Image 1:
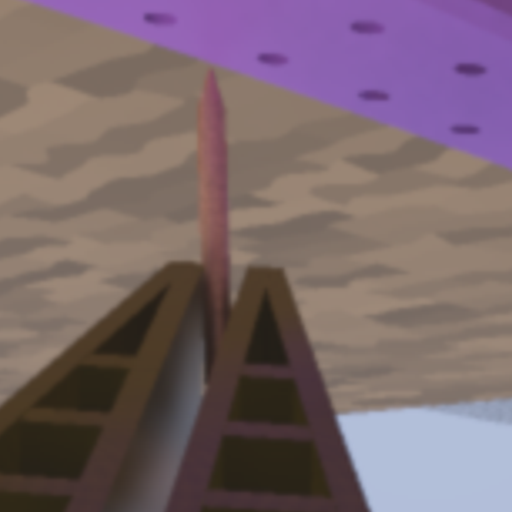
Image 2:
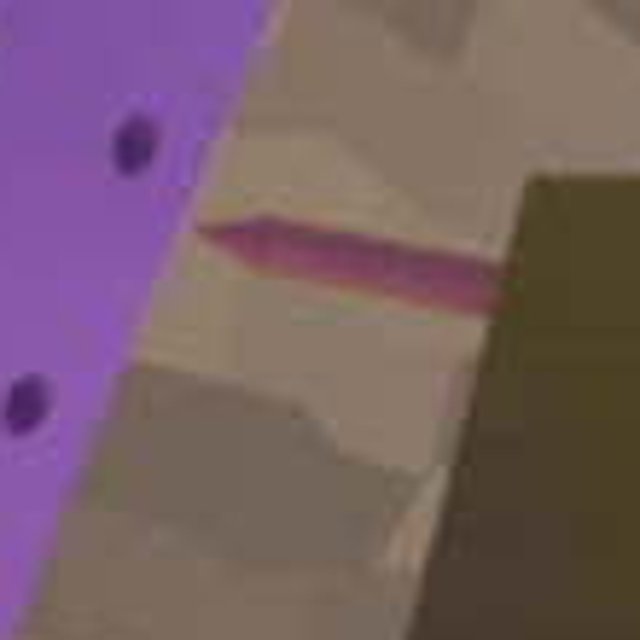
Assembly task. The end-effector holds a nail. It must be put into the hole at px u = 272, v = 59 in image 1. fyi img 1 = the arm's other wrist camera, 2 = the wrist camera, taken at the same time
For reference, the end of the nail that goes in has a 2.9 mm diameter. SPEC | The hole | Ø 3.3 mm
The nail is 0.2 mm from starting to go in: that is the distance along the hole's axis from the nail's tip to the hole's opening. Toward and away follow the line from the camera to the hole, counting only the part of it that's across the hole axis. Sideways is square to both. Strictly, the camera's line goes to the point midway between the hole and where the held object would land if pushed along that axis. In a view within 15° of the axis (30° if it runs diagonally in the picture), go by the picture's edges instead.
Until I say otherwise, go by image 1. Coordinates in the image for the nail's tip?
(210, 68)
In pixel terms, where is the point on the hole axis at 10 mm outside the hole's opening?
(263, 156)
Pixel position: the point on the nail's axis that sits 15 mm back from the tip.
(214, 215)
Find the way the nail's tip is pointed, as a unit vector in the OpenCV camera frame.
[-0.05, -1.00, 0.08]
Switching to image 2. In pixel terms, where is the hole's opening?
(136, 144)
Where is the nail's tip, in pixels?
(195, 229)
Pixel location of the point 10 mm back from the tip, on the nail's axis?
(358, 264)
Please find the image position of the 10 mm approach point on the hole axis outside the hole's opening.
(294, 205)
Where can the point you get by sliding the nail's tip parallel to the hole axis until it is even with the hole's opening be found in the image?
(192, 228)
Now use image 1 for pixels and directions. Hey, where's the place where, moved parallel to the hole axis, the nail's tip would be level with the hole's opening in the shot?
(210, 66)
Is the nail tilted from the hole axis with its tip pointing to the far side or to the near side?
Near side
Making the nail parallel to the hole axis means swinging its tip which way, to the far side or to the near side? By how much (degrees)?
4 deg to the far side
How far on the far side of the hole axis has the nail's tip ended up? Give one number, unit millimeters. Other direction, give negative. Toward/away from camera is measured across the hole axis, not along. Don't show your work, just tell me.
3.9
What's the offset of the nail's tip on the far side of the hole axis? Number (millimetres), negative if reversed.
3.9
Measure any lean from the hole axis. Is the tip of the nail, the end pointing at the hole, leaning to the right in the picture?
No
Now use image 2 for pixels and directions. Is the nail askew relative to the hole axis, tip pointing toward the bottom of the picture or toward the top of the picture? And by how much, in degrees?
8 deg down
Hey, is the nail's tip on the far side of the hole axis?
Yes
